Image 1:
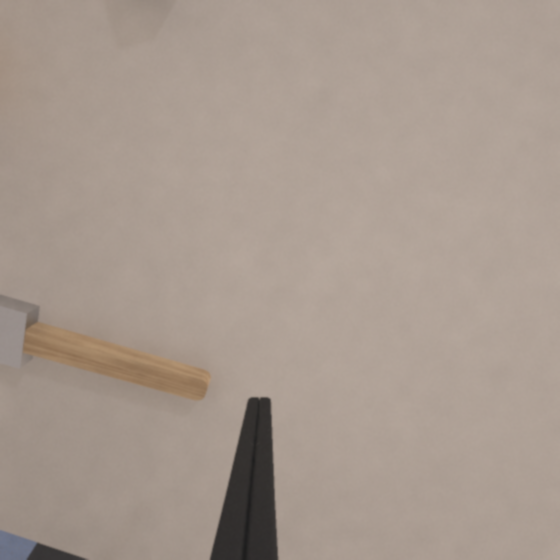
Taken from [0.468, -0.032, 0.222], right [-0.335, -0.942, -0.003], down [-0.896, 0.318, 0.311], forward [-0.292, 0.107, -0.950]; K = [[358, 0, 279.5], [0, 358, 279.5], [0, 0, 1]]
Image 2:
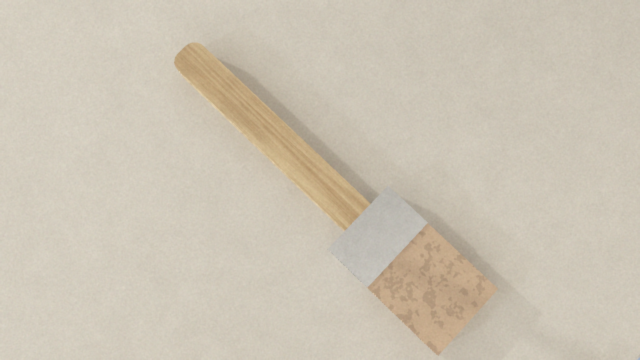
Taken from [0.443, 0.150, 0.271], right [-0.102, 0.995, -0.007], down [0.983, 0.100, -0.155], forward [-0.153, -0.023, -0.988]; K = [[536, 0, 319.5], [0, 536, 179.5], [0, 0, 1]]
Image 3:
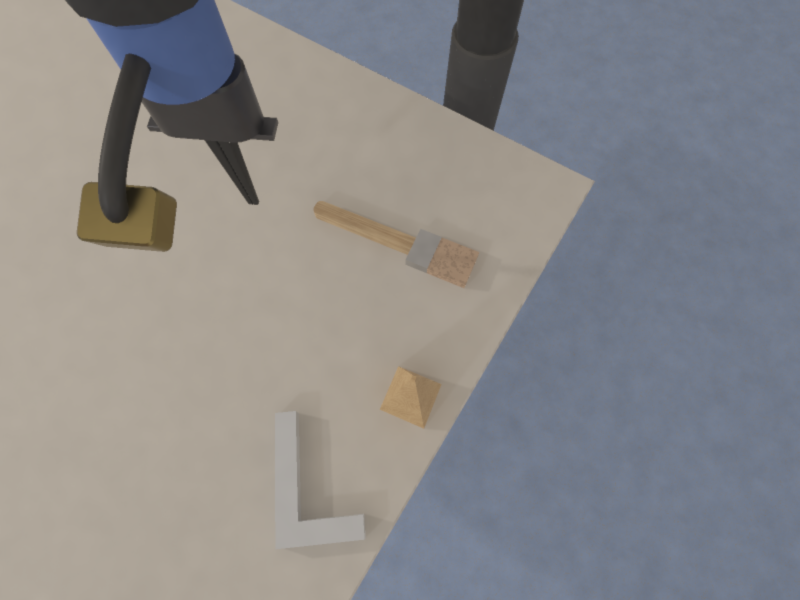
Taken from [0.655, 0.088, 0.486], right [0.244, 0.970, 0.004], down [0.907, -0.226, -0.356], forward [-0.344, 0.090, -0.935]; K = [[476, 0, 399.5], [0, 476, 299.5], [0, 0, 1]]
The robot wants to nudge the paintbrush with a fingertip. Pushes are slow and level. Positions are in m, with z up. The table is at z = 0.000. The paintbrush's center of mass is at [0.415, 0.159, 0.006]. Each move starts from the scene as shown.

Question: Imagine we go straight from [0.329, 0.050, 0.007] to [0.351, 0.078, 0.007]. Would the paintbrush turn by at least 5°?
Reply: No

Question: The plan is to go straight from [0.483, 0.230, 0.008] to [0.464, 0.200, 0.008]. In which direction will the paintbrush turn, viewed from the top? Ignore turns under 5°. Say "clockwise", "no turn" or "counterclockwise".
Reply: no turn

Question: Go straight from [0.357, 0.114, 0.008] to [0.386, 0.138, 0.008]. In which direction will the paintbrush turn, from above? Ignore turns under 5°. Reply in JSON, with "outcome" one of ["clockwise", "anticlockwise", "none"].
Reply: {"outcome": "none"}
